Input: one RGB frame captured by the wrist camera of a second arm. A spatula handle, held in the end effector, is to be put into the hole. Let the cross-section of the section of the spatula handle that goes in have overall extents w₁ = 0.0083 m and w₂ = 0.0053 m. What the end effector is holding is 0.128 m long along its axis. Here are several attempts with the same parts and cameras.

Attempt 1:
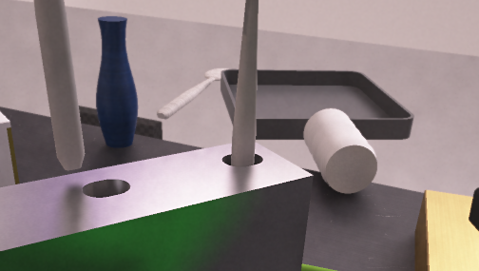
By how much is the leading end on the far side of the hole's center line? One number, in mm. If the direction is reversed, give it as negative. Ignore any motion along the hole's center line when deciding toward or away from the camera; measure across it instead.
8.6

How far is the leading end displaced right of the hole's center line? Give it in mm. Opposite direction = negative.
-9.3

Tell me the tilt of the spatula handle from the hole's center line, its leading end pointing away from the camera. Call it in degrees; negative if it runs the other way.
-7
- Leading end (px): [72, 168]
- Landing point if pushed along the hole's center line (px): [73, 178]
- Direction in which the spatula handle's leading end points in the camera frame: [0.03, 0.92, 0.40]

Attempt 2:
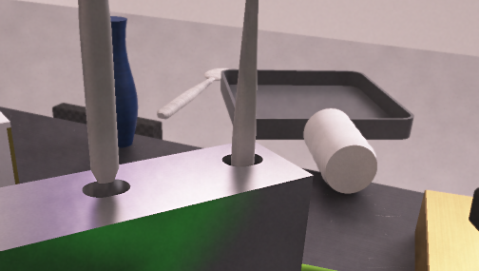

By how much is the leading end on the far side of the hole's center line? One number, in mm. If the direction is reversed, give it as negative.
0.0

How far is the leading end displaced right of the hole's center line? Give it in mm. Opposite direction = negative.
0.0

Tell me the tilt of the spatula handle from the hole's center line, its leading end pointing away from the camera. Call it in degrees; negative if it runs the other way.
0
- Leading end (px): [105, 180]
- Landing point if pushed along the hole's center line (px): [106, 188]
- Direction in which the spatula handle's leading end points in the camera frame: [-0.04, 0.87, 0.49]

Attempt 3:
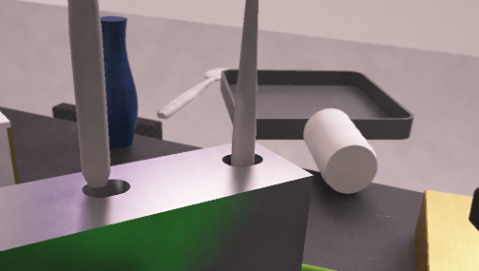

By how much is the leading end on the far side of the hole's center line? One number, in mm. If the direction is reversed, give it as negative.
0.8

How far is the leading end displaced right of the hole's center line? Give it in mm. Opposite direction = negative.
-2.6

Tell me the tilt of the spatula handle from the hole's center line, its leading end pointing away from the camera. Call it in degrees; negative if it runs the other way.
0
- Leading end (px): [97, 185]
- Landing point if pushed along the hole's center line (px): [97, 187]
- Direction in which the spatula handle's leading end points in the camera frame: [-0.04, 0.87, 0.49]

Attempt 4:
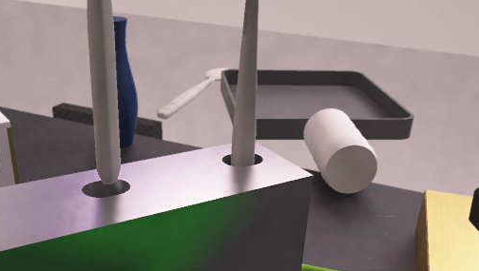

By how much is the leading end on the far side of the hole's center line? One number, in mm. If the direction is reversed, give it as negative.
3.2

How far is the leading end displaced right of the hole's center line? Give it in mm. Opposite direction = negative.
1.1

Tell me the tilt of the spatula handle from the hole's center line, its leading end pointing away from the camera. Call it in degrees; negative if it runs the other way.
-6
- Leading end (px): [109, 182]
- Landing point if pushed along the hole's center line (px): [109, 183]
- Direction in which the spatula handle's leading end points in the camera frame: [-0.02, 0.92, 0.40]

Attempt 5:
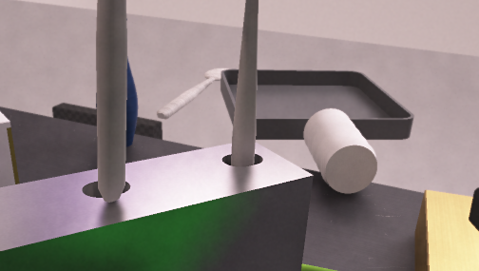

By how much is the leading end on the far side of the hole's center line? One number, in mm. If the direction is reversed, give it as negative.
-8.6

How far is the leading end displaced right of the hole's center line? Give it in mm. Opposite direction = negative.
1.3

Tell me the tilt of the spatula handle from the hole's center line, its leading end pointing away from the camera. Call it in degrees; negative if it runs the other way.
4
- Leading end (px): [111, 198]
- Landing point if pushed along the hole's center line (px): [111, 200]
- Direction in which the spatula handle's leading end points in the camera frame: [-0.11, 0.83, 0.55]

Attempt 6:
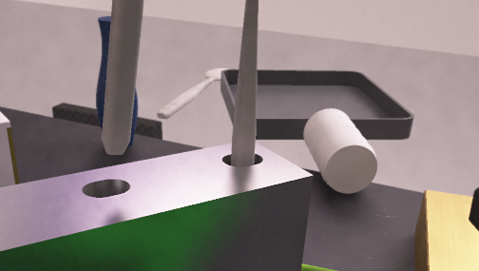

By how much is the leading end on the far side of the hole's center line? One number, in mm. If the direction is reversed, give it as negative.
1.2

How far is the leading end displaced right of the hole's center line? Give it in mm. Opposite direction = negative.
3.1

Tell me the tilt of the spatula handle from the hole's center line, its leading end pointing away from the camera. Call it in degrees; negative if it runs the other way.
-3
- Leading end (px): [114, 153]
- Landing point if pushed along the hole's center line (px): [116, 185]
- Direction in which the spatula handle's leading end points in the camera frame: [-0.16, 0.89, 0.42]

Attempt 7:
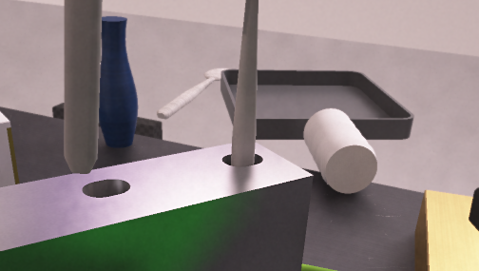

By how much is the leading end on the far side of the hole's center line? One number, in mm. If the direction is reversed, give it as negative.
-15.0

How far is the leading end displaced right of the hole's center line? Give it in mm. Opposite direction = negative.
-6.6

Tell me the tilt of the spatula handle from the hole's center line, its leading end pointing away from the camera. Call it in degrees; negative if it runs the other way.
3
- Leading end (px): [80, 171]
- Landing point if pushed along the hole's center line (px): [84, 213]
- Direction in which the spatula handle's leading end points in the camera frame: [-0.14, 0.85, 0.51]

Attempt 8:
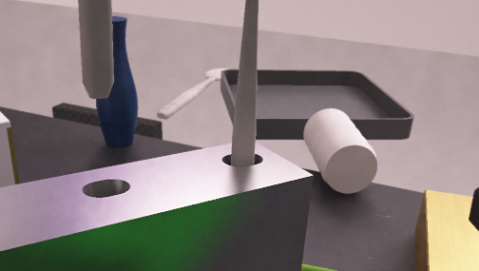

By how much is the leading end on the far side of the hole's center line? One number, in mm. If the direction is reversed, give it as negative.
-3.7

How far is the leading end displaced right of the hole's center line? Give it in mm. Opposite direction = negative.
-0.3

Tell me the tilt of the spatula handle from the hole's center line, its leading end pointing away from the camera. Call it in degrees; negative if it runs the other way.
-3
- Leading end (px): [98, 97]
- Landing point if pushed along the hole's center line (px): [105, 193]
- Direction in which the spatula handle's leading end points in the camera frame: [-0.06, 0.89, 0.44]
